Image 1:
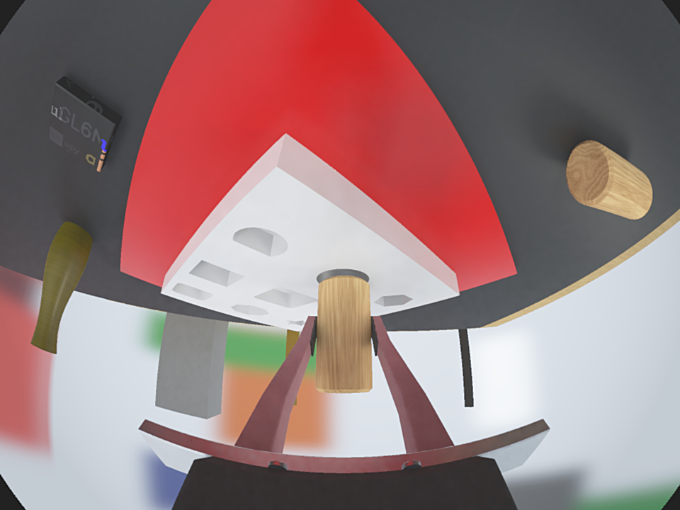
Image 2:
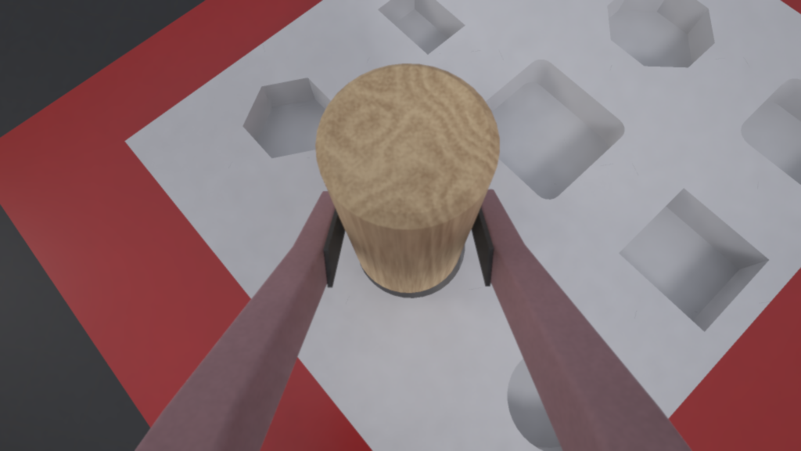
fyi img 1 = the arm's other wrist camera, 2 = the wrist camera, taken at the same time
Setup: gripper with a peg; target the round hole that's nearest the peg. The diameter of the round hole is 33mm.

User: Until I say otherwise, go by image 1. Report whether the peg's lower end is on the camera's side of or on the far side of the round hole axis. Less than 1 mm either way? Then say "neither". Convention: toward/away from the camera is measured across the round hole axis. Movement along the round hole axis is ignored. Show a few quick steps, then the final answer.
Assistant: Image 1: tip at [344, 284], round hole at [342, 279]
Image 2: tip at [408, 241], round hole at [410, 243]
Let g be the gap along the axis, d the offset away from image 1's camera, and s the offset to the right in image 1
s ≈ 0.7 mm
In image 1 it looks 2.8 mm out along the axis: 0.92 g + 0.38 d = 2.8
In image 2 it looks 0.7 mm out along the axis: 0.27 g + 0.96 d - 0.02 s = 0.7
Solving: g = 3.1 mm, d = -0.1 mm
=> neither
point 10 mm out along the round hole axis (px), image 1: [342, 295]
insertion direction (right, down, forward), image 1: [0.00, -0.88, 0.47]
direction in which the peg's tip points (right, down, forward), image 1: [0.00, -0.88, 0.47]
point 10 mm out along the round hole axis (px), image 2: [410, 234]
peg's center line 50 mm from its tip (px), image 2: [407, 172]
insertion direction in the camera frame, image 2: [0.02, 0.31, 0.95]
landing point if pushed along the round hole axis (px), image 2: [408, 244]
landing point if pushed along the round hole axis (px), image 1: [344, 279]
